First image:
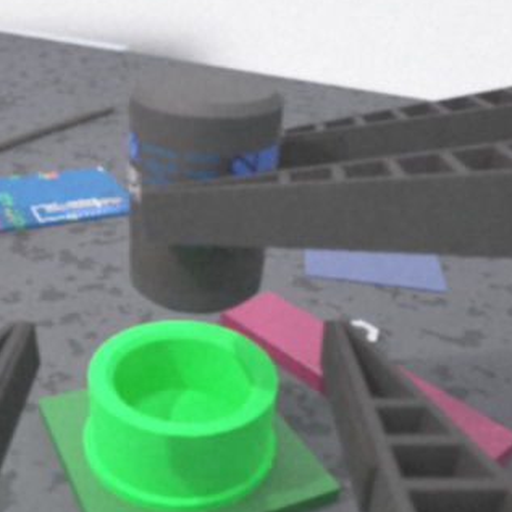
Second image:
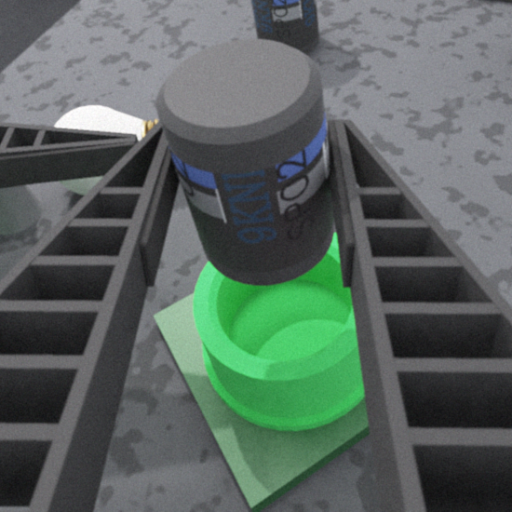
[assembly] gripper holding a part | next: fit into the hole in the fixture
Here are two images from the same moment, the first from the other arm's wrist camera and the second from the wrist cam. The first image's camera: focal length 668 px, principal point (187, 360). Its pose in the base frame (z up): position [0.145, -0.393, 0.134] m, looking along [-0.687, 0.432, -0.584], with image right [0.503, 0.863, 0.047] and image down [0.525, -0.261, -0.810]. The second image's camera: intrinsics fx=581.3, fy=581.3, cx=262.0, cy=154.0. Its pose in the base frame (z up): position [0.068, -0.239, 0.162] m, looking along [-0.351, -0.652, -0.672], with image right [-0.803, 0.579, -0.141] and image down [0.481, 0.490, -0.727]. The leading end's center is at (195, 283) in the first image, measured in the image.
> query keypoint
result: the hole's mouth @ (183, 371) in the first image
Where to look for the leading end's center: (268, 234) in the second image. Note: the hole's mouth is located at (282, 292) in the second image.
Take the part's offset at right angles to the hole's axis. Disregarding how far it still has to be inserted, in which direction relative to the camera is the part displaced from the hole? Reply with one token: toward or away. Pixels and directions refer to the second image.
toward

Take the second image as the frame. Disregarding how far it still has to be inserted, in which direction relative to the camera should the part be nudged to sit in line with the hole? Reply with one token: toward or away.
away

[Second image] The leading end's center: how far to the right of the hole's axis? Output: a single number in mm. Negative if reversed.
-0.4
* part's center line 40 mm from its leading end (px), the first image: (206, 110)
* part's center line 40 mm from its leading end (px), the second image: (240, 100)
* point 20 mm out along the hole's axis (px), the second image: (273, 246)
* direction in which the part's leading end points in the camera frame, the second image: [0.14, 0.73, 0.67]
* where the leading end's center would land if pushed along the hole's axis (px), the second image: (282, 297)
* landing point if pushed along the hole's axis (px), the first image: (189, 372)
